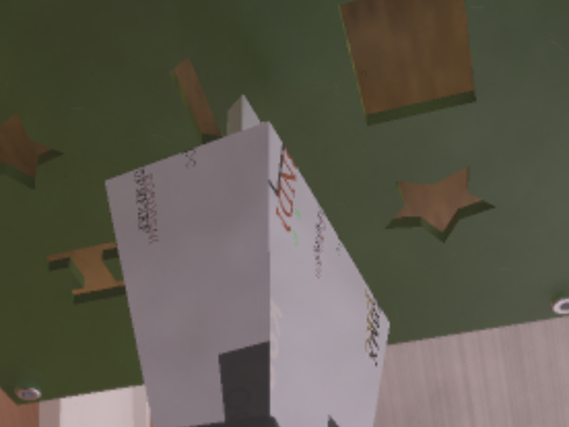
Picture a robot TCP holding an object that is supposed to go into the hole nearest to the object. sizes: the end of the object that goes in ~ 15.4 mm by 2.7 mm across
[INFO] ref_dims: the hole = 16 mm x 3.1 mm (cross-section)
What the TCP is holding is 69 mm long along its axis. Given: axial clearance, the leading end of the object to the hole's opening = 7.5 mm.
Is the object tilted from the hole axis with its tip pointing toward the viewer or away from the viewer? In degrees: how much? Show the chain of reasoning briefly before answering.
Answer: Tip at (259, 139)
30 mm back along its center line: (262, 342)
If it were straight, that would be at (262, 342)
The difference has a component of 0.0 px away from the viewer
At about 5.23 px/mm, that's 0.0 / 5.23 = 0.0 mm
Its tail end leans asin(0.0 / 30) = 0° that way
So: 0 deg
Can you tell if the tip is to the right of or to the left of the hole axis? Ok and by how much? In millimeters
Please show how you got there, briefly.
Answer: Tip at (259, 139), hole at (197, 107)
Gap along the axis ≈ 7.5 mm
Pushed straight in, it lands at (258, 95)
Its miss has a component of 61.0 px to the right
Scale that way ≈ 7.85 px/mm
Offset = 61.0 / 7.85 = 7.8 mm
So: right, 7.8 mm
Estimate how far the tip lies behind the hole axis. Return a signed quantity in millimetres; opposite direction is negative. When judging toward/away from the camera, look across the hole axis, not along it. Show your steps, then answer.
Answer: Tip at (259, 139), hole at (197, 107)
Gap along the axis ≈ 7.5 mm
Pushed straight in, it lands at (258, 95)
Its miss has a component of 11.9 px toward the viewer
Scale that way ≈ 6.1 px/mm
Offset = 11.9 / 6.1 = 2.0 mm
So: -2.0
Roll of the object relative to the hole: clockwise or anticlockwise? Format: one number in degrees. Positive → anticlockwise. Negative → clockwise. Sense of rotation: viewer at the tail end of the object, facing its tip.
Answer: 9
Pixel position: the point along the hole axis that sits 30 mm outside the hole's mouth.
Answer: (192, 296)
